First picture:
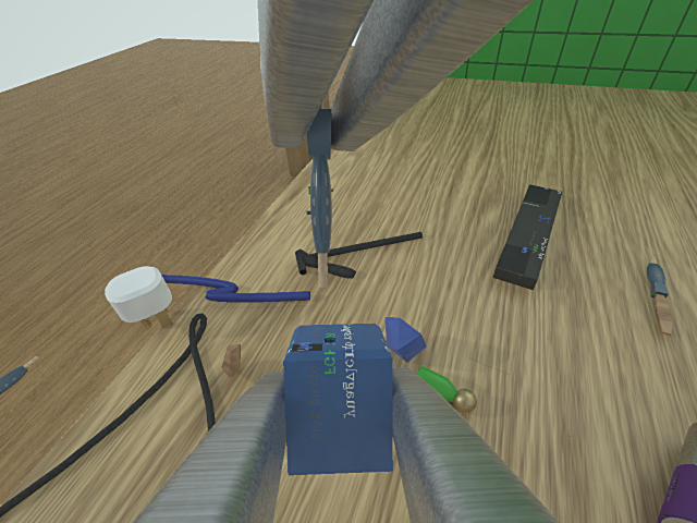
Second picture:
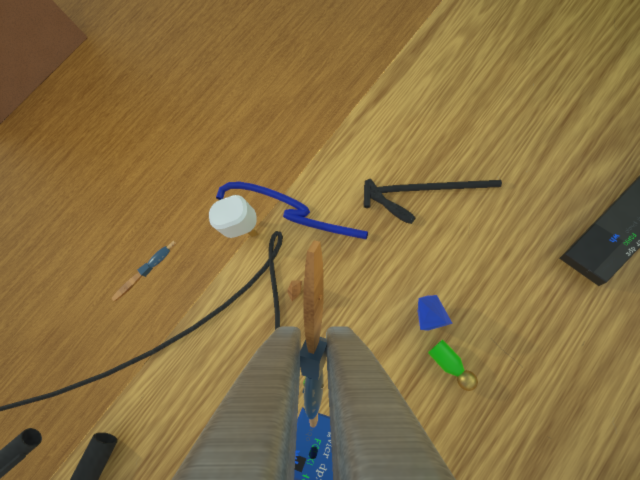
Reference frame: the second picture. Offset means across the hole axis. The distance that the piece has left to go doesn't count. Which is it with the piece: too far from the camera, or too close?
Too far from the camera, 4.2 mm.

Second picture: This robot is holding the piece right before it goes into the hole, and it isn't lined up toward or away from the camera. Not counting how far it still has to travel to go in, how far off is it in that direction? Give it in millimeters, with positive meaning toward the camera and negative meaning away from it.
-4.2 mm

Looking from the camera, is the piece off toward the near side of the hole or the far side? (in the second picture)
Far side

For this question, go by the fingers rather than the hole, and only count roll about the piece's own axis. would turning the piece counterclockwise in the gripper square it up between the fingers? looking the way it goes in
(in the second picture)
yes
